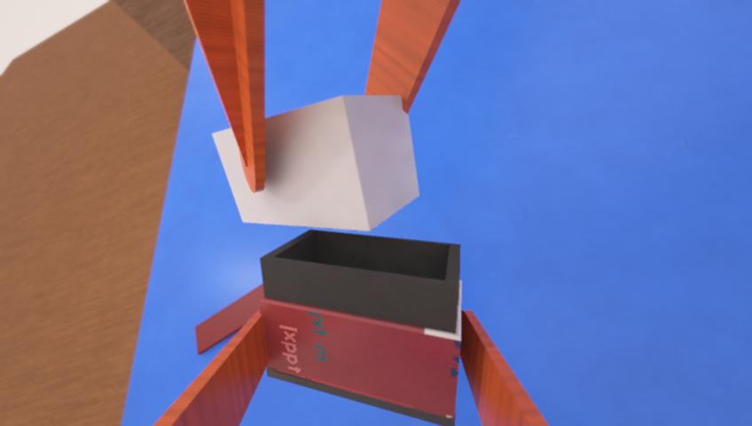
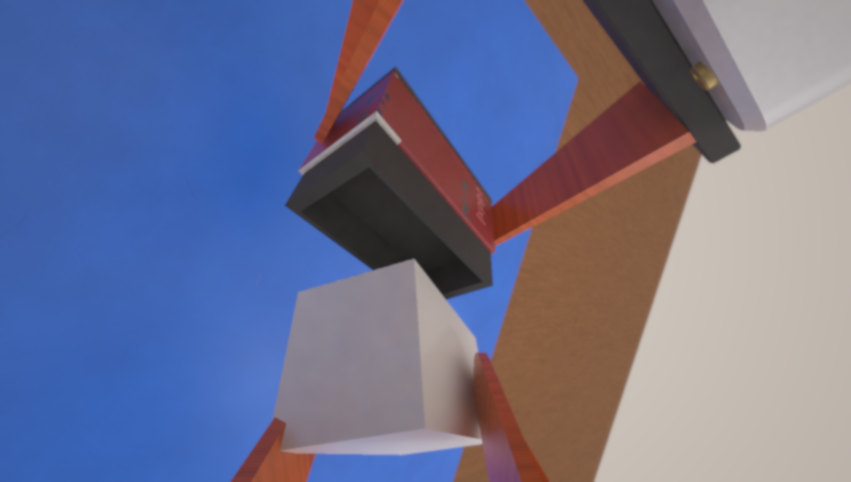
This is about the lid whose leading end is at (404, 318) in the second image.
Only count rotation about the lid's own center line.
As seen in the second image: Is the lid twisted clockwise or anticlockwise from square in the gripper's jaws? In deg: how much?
Anticlockwise, 21.6°

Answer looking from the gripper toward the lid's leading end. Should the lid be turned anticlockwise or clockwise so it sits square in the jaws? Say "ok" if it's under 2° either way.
Clockwise

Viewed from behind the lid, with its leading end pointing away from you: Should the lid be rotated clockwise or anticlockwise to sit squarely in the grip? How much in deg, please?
Clockwise, 21.6°
